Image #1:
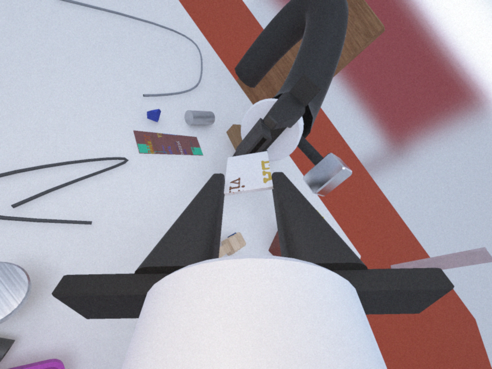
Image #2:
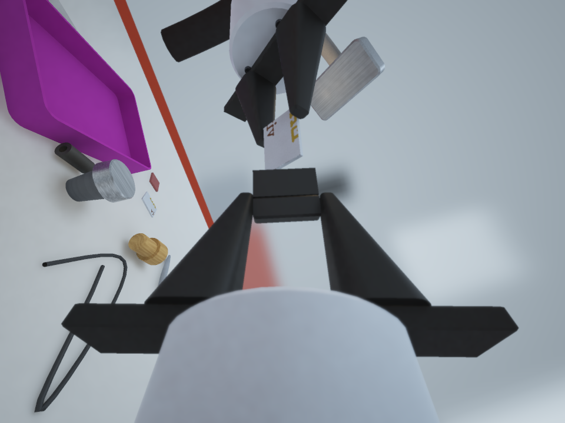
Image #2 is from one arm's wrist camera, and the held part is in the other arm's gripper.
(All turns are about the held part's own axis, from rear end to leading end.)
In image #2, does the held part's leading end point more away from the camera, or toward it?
Toward
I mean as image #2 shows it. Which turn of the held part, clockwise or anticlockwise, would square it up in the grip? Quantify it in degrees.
9° anticlockwise
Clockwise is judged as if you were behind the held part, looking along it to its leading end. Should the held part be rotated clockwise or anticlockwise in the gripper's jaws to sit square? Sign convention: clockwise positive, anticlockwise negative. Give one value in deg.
9
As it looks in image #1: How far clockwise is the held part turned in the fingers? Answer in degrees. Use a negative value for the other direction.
-9
